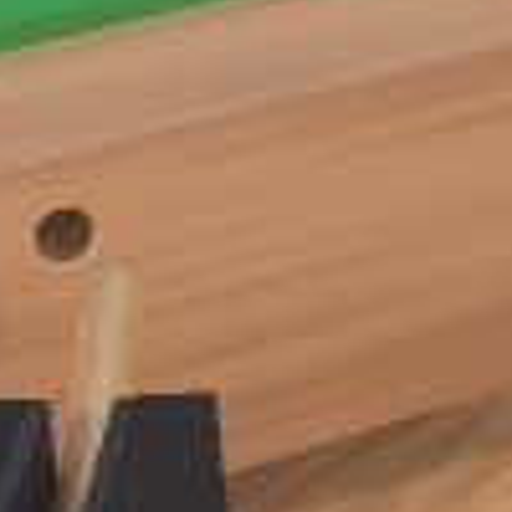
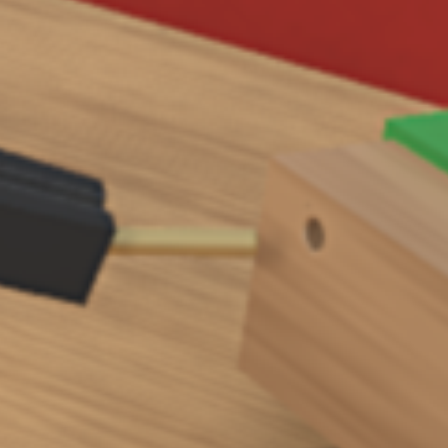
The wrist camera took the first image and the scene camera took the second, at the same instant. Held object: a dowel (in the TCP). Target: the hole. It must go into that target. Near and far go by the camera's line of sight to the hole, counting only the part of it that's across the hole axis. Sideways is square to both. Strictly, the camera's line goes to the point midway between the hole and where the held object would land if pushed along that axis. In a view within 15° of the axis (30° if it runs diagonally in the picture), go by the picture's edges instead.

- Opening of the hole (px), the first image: (65, 237)
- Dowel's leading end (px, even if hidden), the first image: (115, 288)
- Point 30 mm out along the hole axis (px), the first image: (162, 396)
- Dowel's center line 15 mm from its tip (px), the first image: (102, 383)
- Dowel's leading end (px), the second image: (256, 242)
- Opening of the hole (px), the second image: (313, 235)
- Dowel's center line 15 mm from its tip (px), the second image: (170, 241)
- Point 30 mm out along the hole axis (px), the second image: (164, 256)
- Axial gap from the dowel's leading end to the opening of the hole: 12.6 mm
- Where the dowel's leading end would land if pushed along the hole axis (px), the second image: (318, 233)
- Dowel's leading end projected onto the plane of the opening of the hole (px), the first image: (77, 227)
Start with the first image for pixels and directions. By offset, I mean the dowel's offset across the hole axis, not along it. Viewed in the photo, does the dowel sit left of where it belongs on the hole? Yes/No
No
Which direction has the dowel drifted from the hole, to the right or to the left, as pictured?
It has drifted to the right.
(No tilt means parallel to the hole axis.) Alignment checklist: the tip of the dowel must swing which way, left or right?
left
